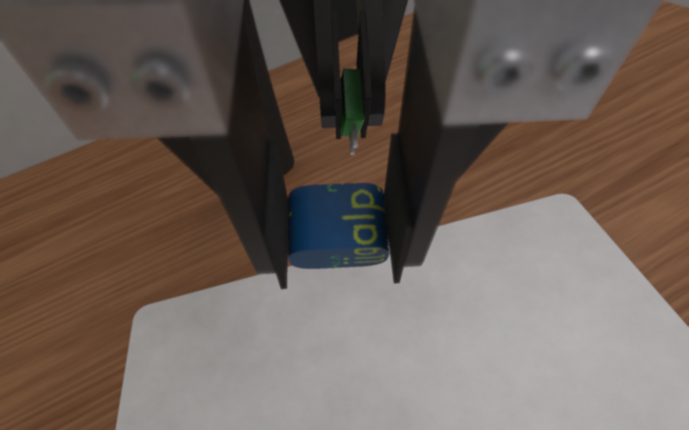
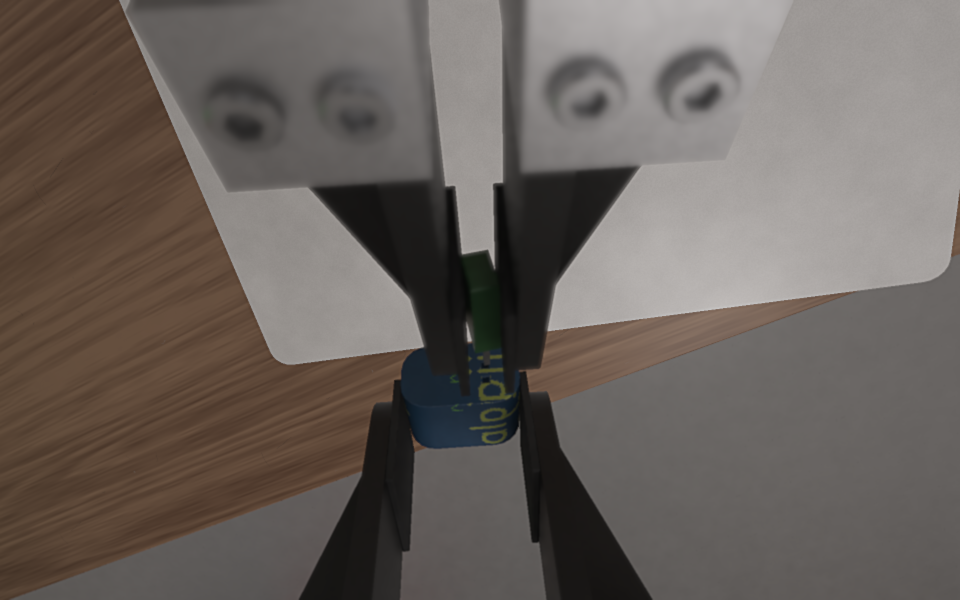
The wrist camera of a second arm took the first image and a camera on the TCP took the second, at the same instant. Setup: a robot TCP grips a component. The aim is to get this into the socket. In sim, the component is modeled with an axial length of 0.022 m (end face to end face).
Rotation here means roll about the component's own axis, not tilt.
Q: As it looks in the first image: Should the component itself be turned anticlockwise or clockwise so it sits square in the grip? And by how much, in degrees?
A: 10° anticlockwise
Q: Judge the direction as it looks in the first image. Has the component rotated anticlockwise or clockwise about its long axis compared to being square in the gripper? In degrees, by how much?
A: 10° clockwise
